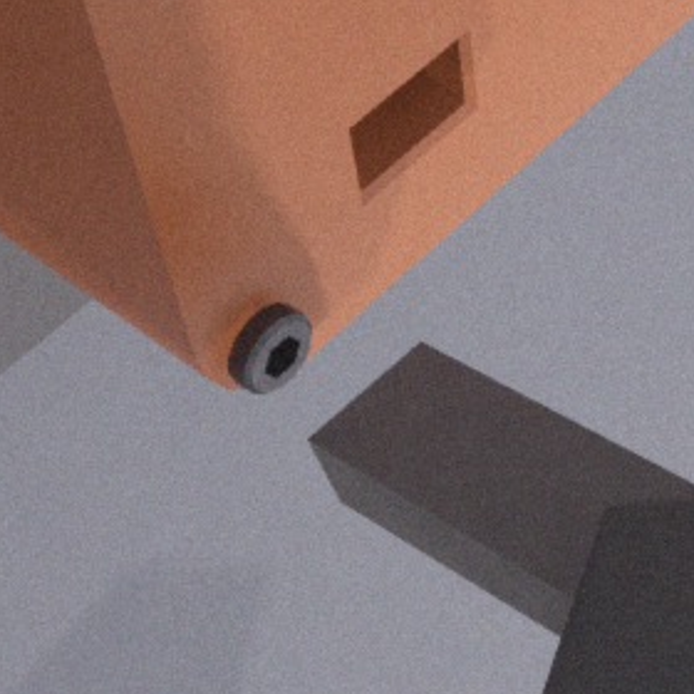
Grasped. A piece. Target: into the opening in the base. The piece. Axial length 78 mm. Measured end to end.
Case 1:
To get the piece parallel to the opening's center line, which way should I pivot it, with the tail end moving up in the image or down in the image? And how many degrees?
down, 5°
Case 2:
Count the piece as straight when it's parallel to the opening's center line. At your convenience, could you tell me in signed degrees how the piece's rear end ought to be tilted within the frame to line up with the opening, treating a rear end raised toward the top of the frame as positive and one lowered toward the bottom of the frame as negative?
-5°
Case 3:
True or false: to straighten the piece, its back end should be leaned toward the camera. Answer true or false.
false
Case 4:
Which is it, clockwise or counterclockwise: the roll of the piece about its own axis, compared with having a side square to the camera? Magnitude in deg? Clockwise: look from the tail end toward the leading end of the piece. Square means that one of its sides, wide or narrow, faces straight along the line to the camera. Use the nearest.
clockwise, 25°
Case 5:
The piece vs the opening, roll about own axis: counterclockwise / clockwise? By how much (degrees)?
counterclockwise, 2°
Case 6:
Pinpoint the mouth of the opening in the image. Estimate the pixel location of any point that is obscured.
[415, 118]
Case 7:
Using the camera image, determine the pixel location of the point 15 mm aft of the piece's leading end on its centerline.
[521, 501]
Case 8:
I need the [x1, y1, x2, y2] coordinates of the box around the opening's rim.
[355, 40, 471, 196]
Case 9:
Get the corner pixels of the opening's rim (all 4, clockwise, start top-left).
[355, 131], [464, 40], [471, 106], [367, 196]
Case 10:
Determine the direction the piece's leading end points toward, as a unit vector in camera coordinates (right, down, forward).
[-0.72, -0.37, 0.59]
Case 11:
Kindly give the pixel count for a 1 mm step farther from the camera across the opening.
7.5
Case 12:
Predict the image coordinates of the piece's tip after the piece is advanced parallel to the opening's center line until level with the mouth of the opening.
[278, 351]
